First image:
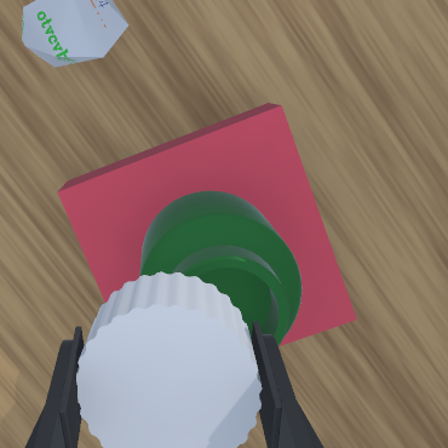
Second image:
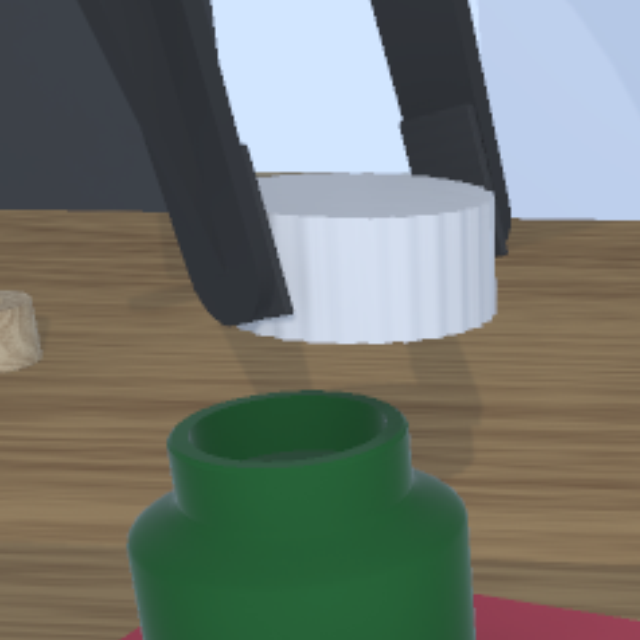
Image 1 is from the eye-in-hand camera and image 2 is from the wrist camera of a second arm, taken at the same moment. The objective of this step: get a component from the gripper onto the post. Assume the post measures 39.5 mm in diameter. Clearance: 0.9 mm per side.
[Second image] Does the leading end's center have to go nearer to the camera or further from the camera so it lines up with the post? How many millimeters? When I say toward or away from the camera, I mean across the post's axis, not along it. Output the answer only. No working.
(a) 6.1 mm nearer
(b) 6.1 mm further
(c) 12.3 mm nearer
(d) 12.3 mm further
c
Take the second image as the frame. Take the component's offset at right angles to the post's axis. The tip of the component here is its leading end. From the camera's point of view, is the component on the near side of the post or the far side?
The far side.
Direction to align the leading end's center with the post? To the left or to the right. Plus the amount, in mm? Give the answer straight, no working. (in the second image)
left, 13.9 mm
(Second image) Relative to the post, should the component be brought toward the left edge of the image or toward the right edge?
It should be brought toward the left edge.
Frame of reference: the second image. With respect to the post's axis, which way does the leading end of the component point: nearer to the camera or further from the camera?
nearer
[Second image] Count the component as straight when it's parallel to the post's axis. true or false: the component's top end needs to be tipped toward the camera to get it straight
true
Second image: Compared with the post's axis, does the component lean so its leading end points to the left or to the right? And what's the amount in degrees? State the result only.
left, 3°
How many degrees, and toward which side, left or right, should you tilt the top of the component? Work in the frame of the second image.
3 degrees, left
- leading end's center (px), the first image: x=169, y=348
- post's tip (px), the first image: x=227, y=316
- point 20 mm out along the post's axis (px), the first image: x=237, y=352
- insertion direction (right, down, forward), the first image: [0.02, -0.15, 0.99]
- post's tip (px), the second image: x=288, y=426
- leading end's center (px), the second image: x=360, y=310
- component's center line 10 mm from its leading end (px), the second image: x=358, y=251
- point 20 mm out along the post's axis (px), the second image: x=274, y=308
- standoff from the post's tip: 15.3 mm
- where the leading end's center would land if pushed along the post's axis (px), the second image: x=368, y=397
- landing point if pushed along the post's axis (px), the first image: x=168, y=321
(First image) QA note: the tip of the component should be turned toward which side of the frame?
Left
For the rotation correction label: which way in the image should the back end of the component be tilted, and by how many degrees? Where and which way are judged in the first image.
Right, 4°
